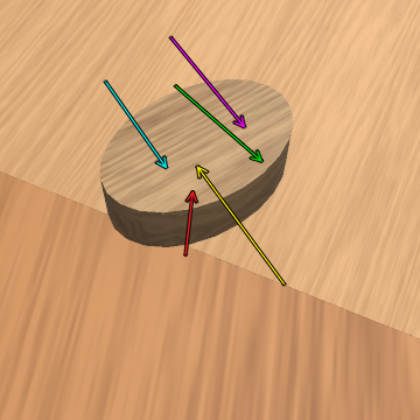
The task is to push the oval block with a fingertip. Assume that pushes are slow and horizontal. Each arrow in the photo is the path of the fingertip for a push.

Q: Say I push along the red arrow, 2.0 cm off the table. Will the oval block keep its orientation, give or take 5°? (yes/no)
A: yes
